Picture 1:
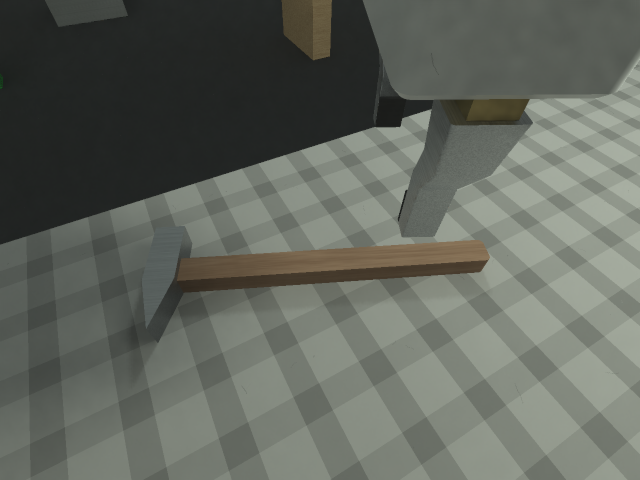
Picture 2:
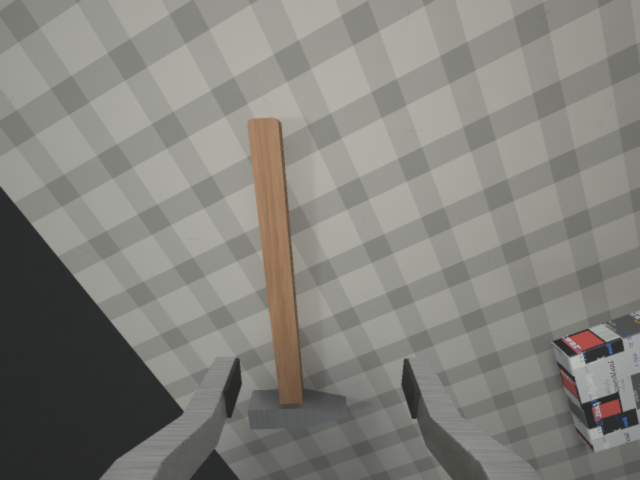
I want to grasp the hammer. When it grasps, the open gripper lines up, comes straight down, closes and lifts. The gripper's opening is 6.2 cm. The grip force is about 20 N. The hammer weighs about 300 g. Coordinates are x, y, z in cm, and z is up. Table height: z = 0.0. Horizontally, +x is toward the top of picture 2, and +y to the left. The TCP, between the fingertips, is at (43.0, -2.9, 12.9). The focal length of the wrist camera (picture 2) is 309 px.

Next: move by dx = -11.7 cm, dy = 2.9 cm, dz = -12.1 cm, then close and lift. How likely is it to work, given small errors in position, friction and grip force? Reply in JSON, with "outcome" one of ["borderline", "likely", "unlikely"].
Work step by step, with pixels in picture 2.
Open fingertips: (253, 379) and (324, 379)
Their height above the table: 0.8 cm
Way in: clear.
The fingers overlap it by 0.8 cm from their tips.
Width at the pads: 1.9 cm
Once gripped, the pads press on it head-on.
Weight: about 300 g
Center of mass: (288, 390), 1.0 cm horizontally from the middle of where it's gripped
The pads can hold that.
Answer: {"outcome": "likely"}

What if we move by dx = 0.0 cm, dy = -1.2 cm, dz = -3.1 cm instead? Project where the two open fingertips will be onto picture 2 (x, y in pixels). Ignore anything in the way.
(282, 324) and (411, 325)

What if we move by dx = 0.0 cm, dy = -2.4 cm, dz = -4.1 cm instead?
(307, 312) and (428, 312)
